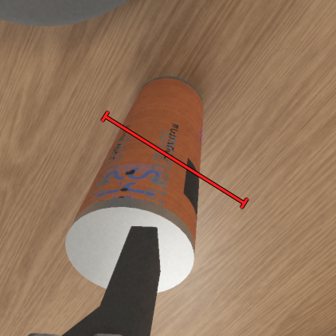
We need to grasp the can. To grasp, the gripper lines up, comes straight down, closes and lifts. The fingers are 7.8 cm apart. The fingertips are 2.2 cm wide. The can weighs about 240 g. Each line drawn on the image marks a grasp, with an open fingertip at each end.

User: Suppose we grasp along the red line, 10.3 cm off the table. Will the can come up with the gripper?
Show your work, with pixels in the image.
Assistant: Open fingertips: [105, 116] and [244, 203]
Way in: clear.
The fingers overlap it by 3.1 cm from their tips.
They meet a corner or a slope.
That's too steep for friction to hold.
Answer: No.
